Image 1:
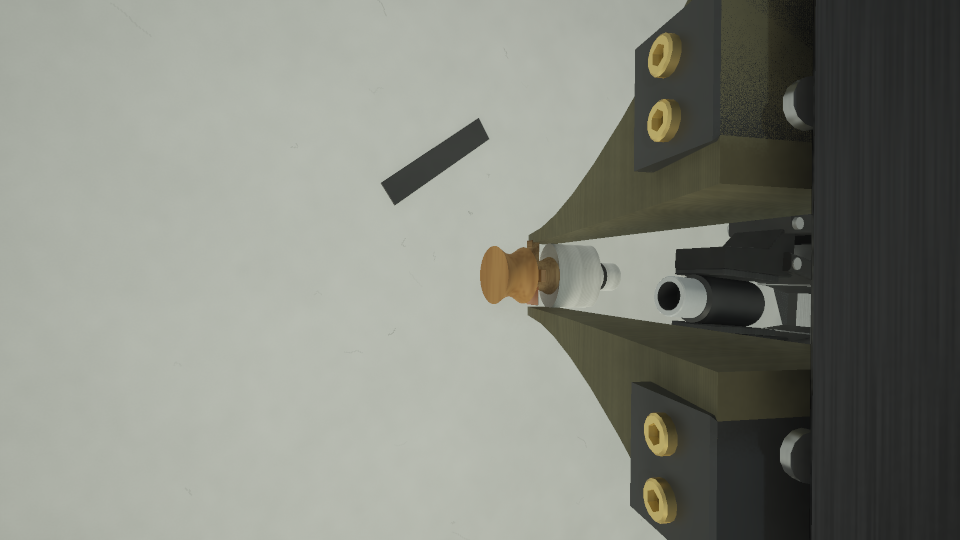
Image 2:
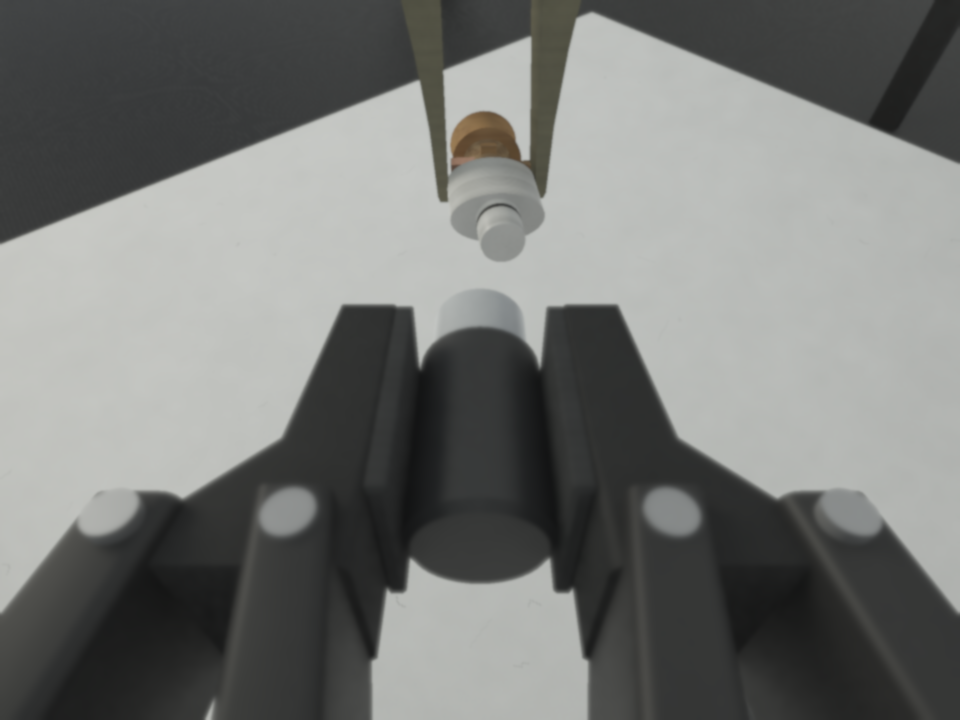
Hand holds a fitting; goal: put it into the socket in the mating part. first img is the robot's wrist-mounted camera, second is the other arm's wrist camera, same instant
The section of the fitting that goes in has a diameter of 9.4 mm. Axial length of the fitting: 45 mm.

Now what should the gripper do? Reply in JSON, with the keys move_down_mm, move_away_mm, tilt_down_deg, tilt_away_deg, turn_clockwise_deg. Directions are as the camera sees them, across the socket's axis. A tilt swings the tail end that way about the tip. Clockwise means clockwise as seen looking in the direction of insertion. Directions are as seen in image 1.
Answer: {"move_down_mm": 4.5, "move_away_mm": -0.4, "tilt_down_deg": -5, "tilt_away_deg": 3, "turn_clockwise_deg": 0}
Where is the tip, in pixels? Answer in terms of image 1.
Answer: [611, 276]
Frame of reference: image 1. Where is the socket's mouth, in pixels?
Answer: [668, 296]
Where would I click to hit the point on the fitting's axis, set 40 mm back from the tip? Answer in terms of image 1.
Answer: [509, 275]
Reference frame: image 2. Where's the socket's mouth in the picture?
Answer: [480, 323]
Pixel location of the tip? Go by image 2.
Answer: [502, 243]
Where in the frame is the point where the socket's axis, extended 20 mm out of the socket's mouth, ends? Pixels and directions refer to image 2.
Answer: [480, 258]
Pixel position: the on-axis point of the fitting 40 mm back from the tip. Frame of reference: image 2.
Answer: [485, 154]
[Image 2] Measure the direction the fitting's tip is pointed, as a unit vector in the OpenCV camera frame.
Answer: [0.08, 0.71, -0.70]
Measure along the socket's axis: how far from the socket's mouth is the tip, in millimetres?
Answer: 25.9 mm
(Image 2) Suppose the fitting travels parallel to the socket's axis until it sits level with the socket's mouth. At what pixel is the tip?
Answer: [507, 324]
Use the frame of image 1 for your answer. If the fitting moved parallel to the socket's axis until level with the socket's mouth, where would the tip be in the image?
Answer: [669, 283]
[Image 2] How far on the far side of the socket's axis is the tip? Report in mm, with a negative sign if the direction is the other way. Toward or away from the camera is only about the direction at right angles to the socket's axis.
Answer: 0.4
